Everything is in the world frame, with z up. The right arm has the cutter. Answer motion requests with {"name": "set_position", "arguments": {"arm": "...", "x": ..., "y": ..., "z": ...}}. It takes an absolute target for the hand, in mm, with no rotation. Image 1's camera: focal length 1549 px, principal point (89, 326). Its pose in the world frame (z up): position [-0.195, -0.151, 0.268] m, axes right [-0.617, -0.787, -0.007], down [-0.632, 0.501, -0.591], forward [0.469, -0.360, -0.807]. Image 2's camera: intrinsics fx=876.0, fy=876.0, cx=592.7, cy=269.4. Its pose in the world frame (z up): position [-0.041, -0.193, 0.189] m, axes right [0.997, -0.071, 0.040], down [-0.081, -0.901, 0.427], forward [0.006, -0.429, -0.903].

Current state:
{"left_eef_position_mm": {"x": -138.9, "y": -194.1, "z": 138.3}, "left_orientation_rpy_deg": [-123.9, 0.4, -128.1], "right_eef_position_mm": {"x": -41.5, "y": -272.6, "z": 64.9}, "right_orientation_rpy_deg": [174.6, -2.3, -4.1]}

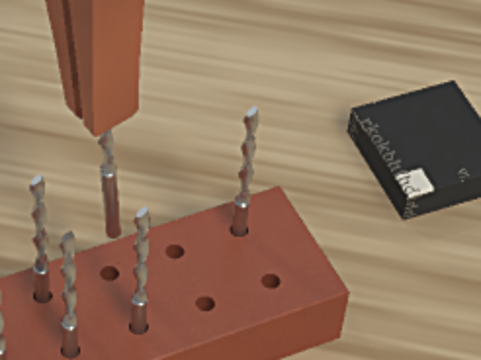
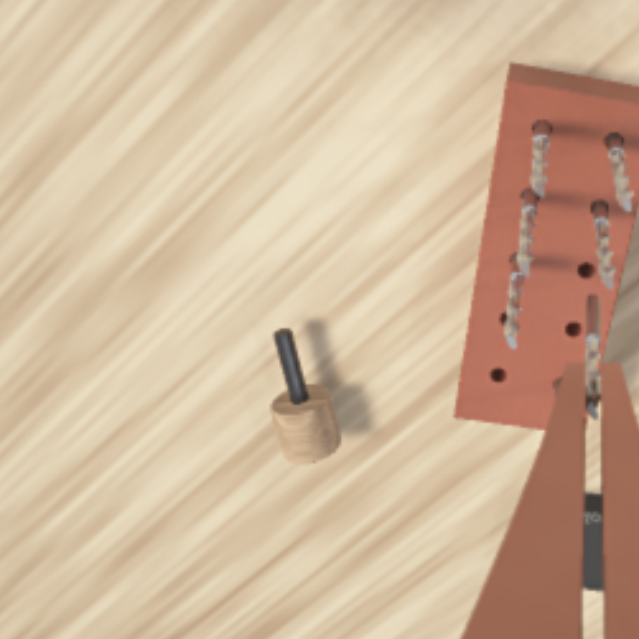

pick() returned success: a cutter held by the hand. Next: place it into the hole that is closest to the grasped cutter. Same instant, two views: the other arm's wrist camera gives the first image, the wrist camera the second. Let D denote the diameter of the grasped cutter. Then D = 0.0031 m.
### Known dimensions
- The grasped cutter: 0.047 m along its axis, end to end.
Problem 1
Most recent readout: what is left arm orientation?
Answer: [-123.9, 0.4, -128.1]

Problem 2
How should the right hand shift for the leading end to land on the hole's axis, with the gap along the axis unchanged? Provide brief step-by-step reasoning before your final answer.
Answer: Now at {"x": -41.5, "y": -272.6, "z": 64.9}
Move by {"x": -1.0, "y": 1.8, "z": 0.0}
x: -41.5 - 1.0 = -42.5
y: -272.6 + 1.8 = -270.8
z: 64.9 + 0.0 = 64.9
Final answer: {"name": "set_position", "arguments": {"arm": "right", "x": -42.5, "y": -270.8, "z": 64.9}}
